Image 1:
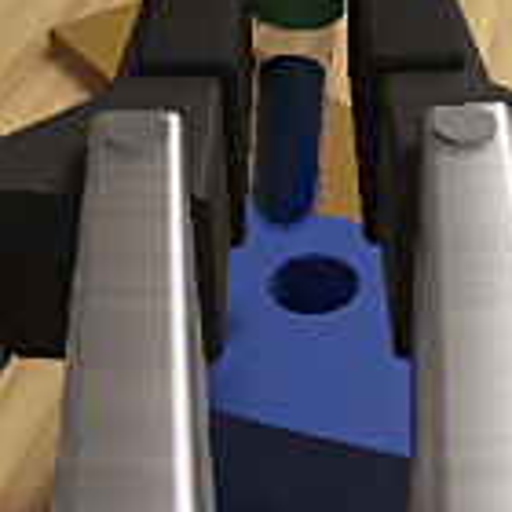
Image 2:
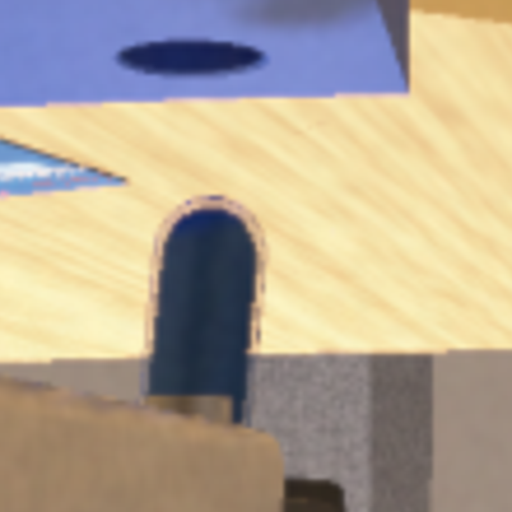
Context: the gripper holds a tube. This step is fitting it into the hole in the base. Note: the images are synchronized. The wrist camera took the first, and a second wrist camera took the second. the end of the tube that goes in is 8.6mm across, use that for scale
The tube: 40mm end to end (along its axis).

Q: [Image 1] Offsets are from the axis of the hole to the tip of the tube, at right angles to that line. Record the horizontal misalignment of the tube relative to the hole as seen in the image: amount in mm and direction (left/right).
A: 3 mm left

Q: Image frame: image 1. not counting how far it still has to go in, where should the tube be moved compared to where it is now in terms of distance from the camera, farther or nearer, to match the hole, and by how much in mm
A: farther, 2 mm

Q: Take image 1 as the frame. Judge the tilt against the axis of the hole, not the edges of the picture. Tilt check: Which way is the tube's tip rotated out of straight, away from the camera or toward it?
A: The tip is rotated 3° away from the camera.

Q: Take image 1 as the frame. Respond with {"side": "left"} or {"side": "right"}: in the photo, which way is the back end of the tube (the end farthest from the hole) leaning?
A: {"side": "right"}

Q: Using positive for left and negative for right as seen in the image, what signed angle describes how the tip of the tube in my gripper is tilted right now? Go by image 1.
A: 4°
